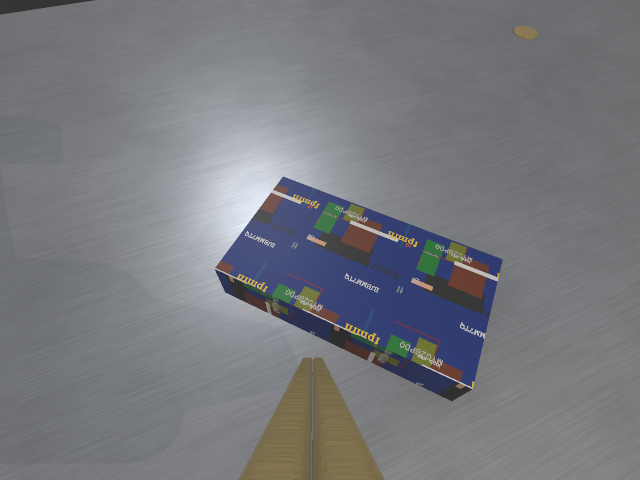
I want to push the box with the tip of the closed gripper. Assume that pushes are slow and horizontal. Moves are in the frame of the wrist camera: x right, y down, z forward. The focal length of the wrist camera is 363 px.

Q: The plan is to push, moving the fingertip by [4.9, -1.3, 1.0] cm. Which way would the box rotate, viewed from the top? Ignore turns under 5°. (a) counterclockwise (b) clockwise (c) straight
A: a

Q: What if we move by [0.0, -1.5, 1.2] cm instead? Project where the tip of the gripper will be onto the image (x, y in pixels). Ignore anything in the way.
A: [313, 331]
